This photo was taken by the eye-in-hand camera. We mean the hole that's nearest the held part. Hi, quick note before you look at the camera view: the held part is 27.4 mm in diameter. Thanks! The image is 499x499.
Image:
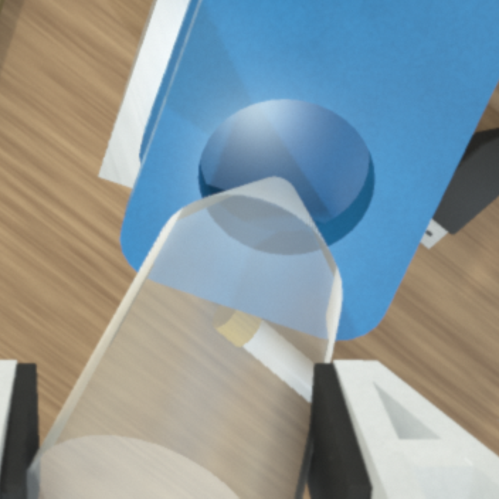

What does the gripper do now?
Swing the held part's tail end 12° right, pivoting on its tip. Move the held part 1.7 mm right. Then guide it straight in.

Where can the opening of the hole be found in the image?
[285, 179]

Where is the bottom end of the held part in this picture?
[276, 195]

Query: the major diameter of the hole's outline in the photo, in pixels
177 px

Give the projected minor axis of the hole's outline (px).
154 px

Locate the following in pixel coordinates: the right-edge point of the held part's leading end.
[297, 196]

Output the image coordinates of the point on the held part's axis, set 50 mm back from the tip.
[198, 404]

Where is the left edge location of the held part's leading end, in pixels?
[256, 193]

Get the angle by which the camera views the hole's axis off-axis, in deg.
29°

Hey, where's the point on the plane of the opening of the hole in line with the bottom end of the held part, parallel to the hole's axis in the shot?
[275, 178]

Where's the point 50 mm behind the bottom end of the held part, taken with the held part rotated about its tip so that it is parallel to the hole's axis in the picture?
[290, 417]

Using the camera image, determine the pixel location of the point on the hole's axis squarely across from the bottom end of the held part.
[286, 195]
